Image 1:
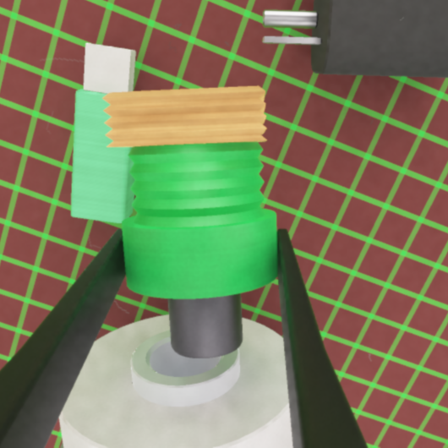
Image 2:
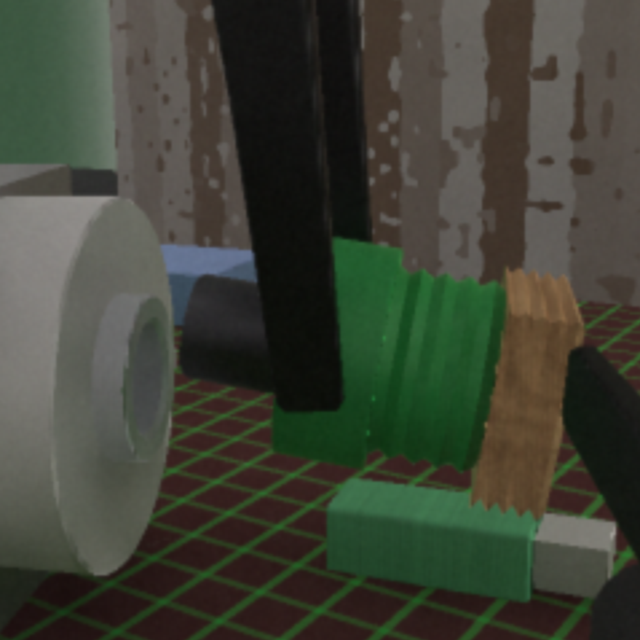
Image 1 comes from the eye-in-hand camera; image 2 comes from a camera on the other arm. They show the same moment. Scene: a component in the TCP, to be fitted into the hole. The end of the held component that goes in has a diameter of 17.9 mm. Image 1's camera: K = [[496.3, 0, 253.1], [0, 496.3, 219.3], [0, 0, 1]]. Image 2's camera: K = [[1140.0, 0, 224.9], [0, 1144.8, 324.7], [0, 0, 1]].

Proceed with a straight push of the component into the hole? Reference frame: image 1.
No. Swing the component's tail end 9° to the near side, pivoting on its tip. Move the component 0.6 cm left and 1.3 cm to the far side. Then slide it straight in.
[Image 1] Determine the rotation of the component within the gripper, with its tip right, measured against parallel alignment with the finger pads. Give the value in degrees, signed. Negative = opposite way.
2
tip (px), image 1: (207, 344)
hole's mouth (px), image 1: (185, 353)
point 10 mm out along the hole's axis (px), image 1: (183, 321)
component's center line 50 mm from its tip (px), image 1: (195, 141)
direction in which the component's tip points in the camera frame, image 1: [0.04, 0.99, 0.15]
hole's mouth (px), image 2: (151, 378)
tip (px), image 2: (193, 325)
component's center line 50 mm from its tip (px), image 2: (493, 379)
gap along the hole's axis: 1.0 cm
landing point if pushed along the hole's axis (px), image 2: (135, 323)
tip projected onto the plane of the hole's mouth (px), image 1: (209, 379)
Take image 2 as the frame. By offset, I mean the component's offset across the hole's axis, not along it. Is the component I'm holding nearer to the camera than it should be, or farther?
It's nearer than it should be.
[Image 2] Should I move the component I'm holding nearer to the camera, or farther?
I should move it farther.
